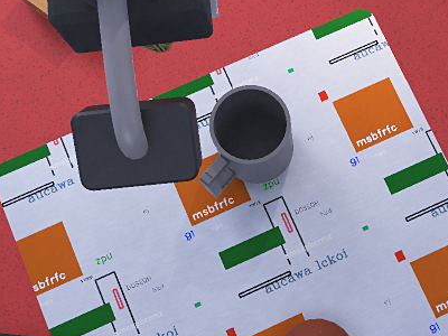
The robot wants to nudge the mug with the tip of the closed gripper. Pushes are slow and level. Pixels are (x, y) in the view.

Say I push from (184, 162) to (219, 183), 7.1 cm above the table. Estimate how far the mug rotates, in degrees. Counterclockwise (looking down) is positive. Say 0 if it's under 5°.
20
